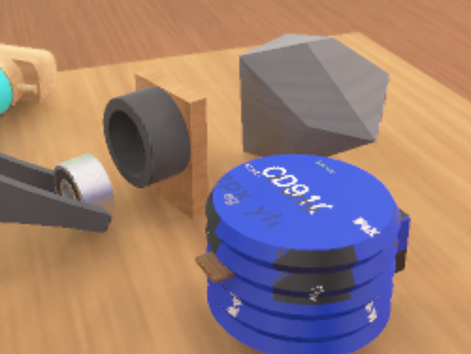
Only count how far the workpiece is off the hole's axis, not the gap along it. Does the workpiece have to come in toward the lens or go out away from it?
in

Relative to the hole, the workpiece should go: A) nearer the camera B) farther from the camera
A

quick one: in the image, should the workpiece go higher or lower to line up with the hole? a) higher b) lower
a
